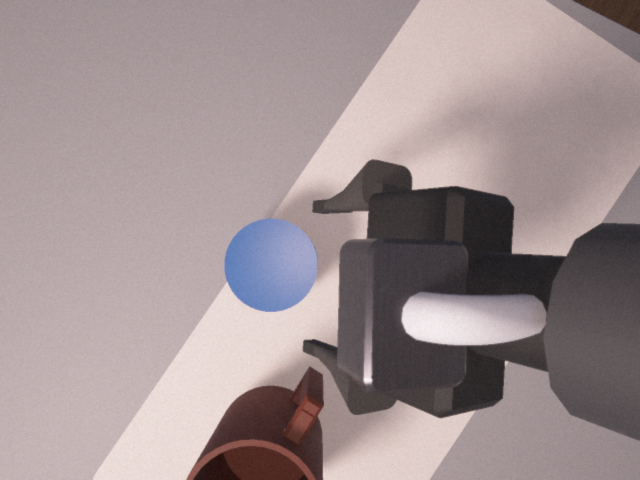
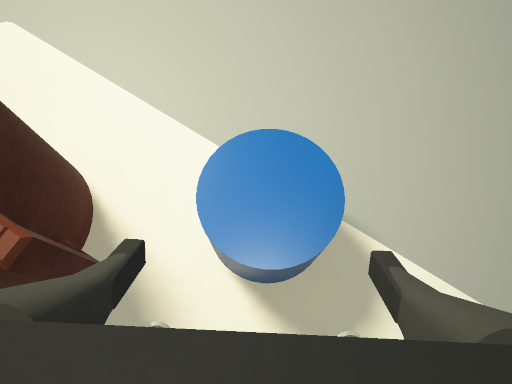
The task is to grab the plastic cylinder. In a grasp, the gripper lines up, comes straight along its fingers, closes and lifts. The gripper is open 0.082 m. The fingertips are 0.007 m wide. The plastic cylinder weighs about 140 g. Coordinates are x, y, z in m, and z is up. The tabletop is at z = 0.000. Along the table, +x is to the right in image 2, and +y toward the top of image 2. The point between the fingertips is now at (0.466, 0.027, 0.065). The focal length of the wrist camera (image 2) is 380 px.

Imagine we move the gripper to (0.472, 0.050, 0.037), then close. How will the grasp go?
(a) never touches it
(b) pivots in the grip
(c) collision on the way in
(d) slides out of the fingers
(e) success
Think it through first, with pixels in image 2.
Open fingertips: (180, 212) and (359, 220)
Their height above the table: 0.037 m
Way in: clear.
The fingers overlap it by 0.018 m from their tips.
Width at the pads: 0.062 m
Once gripped, the pads press on it about 5° from head-on.
Weight: about 140 g
Center of mass: (268, 211)
The pads can hold that.
Answer: e

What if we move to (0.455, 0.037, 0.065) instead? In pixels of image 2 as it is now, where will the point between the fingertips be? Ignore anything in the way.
(226, 229)

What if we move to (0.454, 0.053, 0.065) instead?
(225, 190)
